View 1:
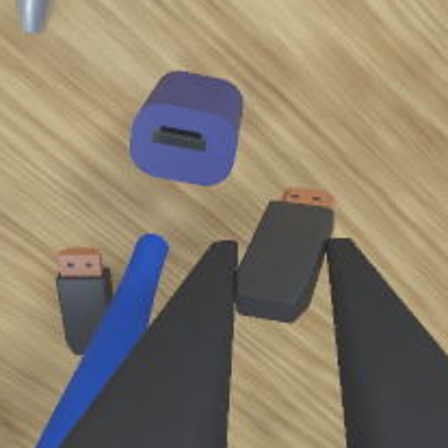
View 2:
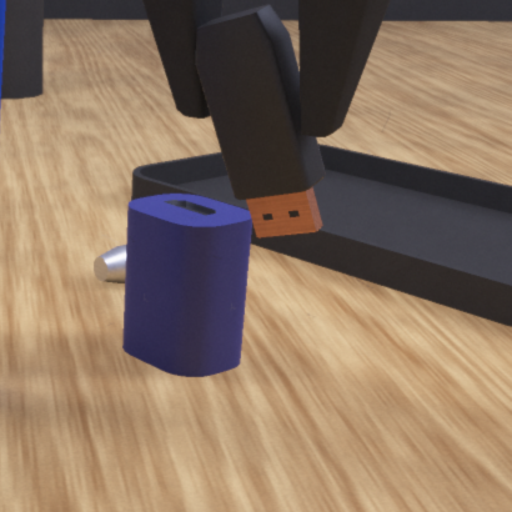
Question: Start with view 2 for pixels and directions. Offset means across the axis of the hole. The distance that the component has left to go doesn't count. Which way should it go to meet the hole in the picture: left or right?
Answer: Left
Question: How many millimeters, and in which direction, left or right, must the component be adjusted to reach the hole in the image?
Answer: 21.6 mm, left
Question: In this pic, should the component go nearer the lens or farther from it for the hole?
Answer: Farther
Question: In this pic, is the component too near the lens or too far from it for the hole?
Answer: Too near
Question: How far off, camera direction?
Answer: 31.9 mm too close to the camera.
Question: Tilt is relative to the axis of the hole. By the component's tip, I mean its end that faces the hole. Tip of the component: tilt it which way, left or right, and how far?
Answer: 20° to the left
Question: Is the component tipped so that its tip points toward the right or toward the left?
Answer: Its tip points toward the right.
